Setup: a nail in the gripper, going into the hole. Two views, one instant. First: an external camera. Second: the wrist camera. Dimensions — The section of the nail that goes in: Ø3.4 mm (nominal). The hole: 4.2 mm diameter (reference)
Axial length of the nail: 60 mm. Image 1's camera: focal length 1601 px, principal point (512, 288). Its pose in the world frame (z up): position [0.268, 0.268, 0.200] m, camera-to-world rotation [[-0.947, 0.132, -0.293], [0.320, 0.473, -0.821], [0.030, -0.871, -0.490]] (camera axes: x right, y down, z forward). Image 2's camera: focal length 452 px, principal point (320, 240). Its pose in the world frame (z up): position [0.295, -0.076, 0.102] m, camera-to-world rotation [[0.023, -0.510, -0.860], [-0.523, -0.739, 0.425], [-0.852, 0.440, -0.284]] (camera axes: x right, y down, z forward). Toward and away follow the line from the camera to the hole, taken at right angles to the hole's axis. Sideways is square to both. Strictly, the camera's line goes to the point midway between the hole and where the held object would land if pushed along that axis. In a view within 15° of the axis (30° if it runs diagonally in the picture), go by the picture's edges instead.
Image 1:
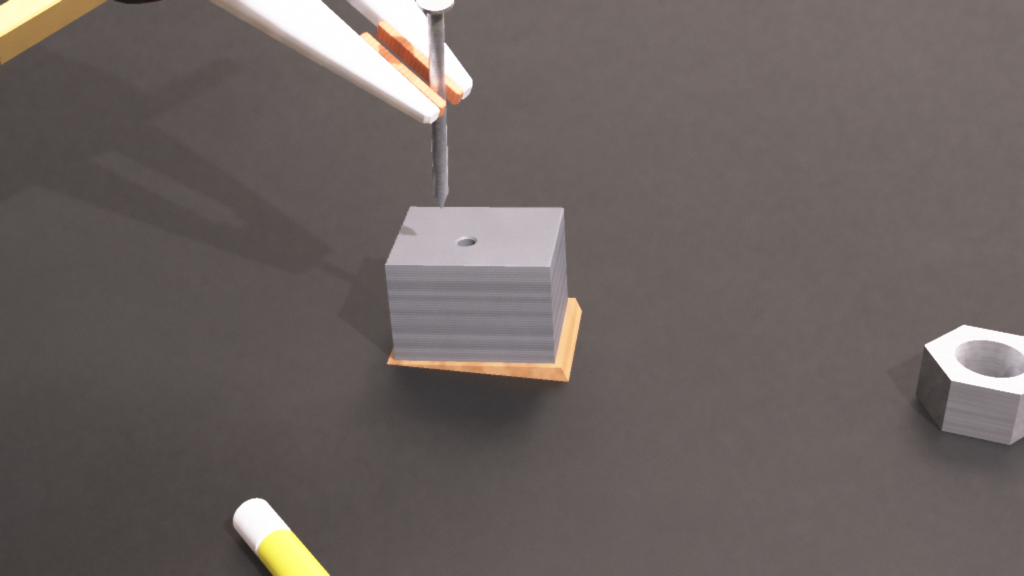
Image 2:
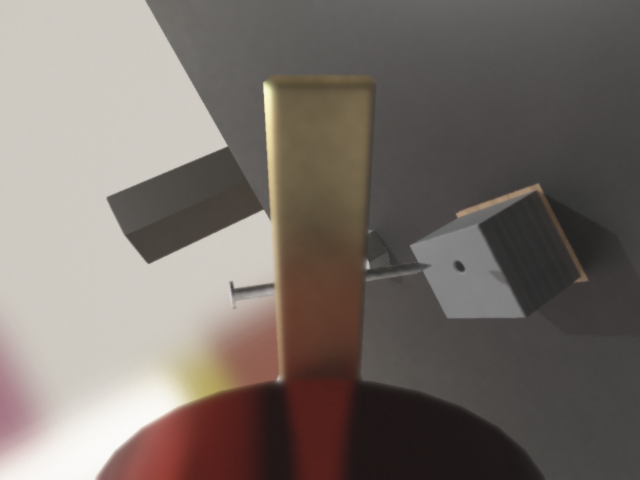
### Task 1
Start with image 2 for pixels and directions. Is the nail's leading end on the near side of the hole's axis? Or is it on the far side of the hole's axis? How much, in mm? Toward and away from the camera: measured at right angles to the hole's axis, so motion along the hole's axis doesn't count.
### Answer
near side, 5.1 mm
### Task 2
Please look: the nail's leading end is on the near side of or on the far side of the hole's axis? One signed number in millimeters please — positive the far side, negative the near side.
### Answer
-5.1
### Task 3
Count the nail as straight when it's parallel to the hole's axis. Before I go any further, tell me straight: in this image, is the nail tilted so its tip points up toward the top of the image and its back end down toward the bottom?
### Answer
No
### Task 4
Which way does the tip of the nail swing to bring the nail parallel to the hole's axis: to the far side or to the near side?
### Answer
far side
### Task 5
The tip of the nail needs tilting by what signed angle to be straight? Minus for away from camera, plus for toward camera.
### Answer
-2°
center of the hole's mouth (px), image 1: (466, 241)
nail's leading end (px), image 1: (441, 207)
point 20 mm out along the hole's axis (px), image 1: (459, 162)
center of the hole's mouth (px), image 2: (459, 267)
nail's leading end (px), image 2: (430, 265)
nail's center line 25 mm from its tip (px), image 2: (352, 277)
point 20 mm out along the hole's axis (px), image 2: (411, 297)
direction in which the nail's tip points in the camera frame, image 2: [0.96, -0.12, 0.24]
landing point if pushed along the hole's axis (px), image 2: (458, 249)
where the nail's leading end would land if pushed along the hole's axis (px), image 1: (445, 252)
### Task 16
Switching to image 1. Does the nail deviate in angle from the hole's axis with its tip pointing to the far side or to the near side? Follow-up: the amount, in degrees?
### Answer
far side, 21°
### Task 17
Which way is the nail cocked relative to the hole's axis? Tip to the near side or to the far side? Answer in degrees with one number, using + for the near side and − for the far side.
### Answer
-21
